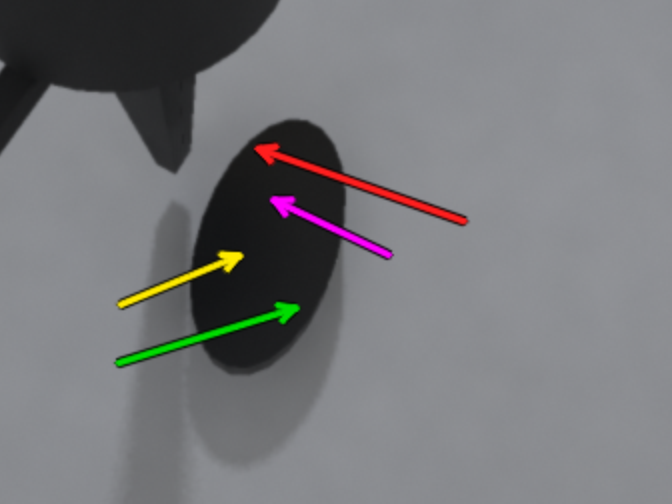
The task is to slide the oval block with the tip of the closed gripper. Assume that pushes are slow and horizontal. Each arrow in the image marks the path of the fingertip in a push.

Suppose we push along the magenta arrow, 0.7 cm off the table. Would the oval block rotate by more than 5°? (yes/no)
yes

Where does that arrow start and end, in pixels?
From [388, 255] to [274, 200]
